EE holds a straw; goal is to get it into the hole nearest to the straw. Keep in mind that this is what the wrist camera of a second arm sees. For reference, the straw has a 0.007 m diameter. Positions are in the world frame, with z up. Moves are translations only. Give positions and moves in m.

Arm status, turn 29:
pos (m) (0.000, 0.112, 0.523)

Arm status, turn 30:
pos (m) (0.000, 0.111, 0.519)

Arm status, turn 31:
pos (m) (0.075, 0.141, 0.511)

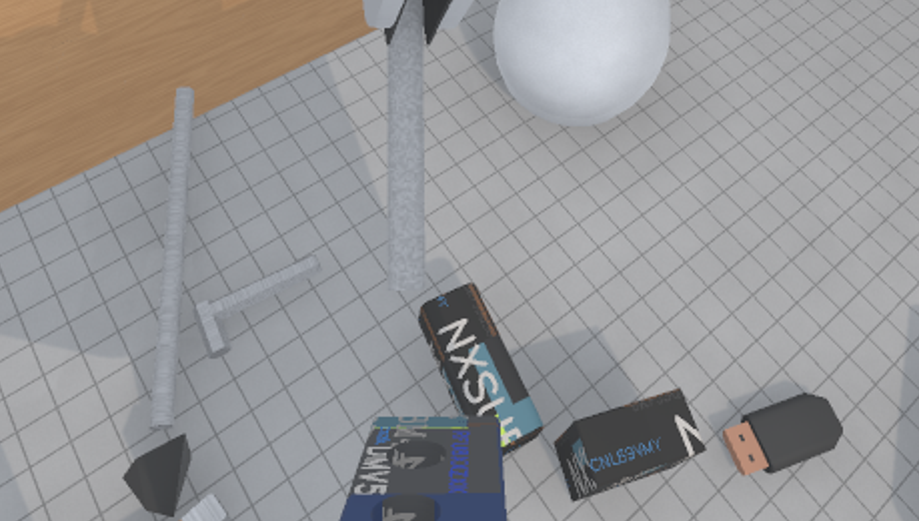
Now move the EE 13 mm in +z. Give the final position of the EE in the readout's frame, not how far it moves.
(0.075, 0.141, 0.524)
